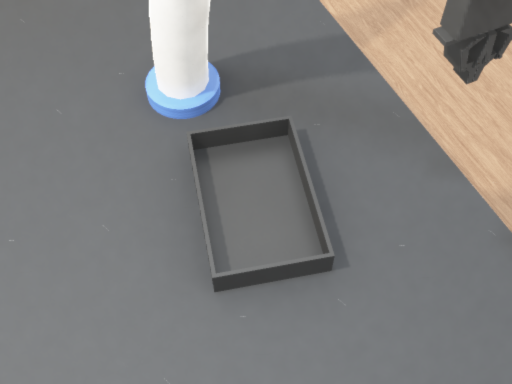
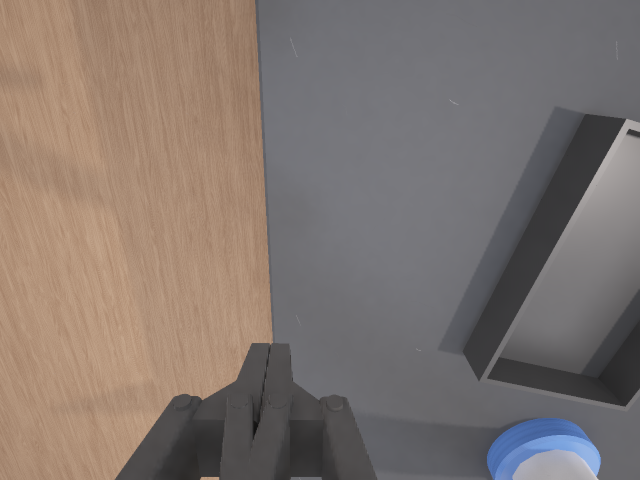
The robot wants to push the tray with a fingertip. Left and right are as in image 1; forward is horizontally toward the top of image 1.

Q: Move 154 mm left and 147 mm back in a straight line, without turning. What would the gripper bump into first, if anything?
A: Nothing
